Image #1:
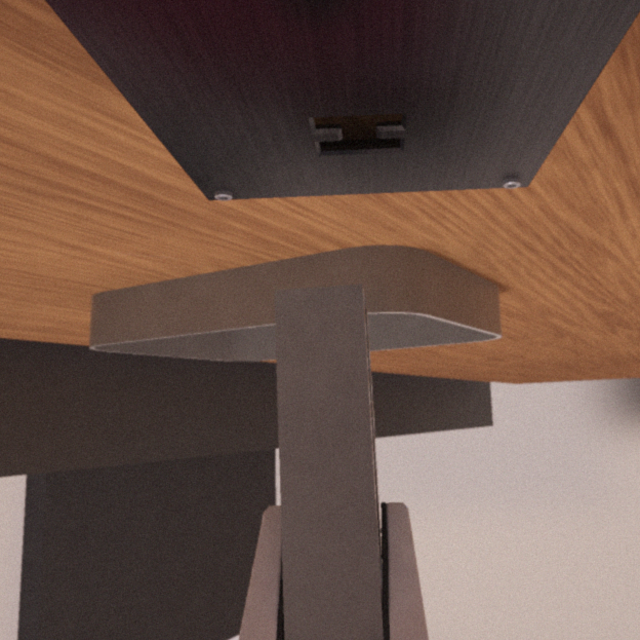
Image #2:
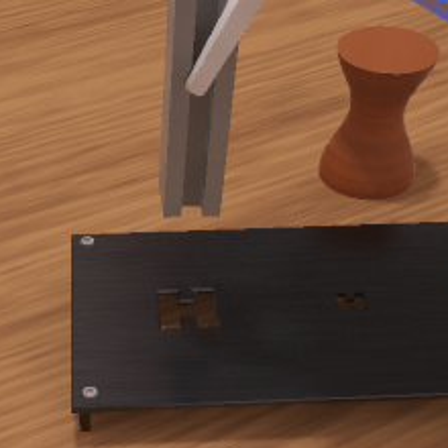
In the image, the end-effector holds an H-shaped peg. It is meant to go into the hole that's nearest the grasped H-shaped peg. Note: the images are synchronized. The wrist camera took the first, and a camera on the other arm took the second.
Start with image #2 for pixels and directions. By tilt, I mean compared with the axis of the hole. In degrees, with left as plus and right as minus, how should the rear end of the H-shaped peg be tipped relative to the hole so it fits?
+2°
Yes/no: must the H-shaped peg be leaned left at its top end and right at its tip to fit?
yes
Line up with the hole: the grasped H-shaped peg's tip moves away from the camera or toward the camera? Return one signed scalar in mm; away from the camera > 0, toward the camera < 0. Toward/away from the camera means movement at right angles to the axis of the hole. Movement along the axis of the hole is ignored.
-8
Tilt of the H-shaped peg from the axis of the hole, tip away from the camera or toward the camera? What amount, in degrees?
1° away
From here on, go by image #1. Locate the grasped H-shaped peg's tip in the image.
[323, 296]
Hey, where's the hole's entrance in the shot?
[359, 136]
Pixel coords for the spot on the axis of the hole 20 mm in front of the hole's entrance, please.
[362, 230]
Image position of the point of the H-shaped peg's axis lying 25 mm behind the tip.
[329, 426]
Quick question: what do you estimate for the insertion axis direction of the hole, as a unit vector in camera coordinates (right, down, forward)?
[-0.03, -0.98, 0.17]
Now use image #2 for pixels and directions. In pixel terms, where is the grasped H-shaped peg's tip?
[188, 200]
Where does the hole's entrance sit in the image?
[187, 307]
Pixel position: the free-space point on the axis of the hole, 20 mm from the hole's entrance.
[188, 254]
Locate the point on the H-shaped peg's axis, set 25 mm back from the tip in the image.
[195, 121]
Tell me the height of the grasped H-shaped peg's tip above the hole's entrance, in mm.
33
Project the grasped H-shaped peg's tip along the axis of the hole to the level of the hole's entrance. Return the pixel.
[186, 291]
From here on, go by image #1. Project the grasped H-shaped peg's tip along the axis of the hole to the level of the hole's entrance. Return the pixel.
[319, 137]
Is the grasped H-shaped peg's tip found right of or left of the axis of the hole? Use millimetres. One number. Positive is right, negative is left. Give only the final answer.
-8
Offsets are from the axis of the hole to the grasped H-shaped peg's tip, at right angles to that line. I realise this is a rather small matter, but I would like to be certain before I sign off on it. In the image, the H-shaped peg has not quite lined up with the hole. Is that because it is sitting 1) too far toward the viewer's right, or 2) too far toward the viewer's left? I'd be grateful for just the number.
2
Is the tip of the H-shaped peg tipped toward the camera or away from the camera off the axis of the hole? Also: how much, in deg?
2° away
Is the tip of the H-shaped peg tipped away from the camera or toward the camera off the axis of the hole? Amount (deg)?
2° away
